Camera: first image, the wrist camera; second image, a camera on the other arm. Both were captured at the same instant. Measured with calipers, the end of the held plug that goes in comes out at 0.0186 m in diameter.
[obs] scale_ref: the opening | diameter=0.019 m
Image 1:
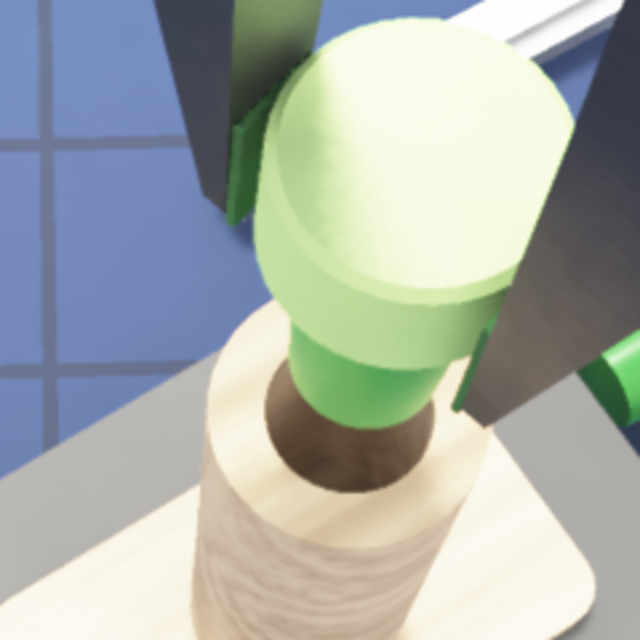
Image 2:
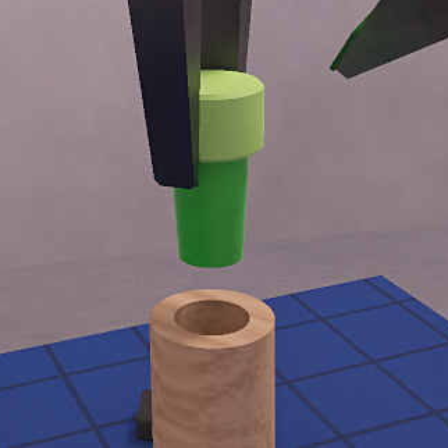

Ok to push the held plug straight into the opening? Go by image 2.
Yes. It's lined up and straight, so guide it straight in.
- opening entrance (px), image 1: [349, 412]
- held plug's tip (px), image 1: [366, 355]
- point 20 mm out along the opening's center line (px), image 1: [369, 343]
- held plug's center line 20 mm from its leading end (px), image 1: [389, 274]
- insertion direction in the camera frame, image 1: [0.00, 0.30, 0.95]
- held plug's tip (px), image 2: [210, 254]
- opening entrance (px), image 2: [211, 317]
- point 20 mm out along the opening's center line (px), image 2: [210, 242]
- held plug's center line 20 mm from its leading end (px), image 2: [209, 177]
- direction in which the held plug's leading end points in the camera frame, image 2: [0.03, 0.97, 0.23]
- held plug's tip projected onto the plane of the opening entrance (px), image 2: [211, 317]
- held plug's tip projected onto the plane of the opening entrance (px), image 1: [349, 413]
